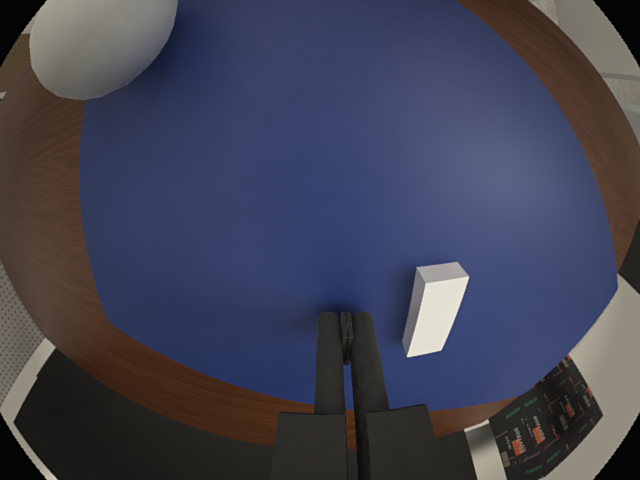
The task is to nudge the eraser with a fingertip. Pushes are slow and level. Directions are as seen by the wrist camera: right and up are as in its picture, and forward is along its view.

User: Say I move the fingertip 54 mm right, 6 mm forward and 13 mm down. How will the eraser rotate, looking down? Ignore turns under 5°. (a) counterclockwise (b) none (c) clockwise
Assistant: a

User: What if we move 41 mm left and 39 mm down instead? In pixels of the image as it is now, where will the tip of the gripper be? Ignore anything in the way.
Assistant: [269, 385]

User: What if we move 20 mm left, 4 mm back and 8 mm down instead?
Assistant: [304, 344]
